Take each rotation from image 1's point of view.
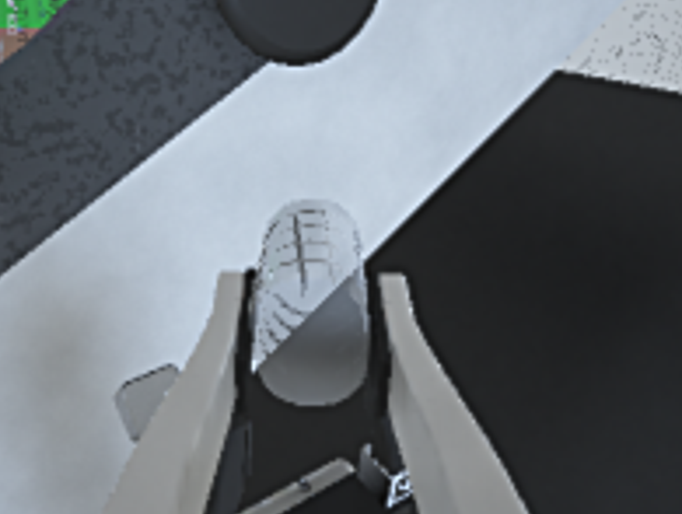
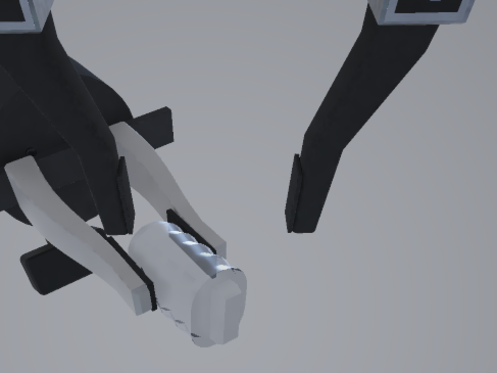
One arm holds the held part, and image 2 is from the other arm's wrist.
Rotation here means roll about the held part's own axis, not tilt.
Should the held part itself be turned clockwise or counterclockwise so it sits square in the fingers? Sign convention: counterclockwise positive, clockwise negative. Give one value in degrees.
-9
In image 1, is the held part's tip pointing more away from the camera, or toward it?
away
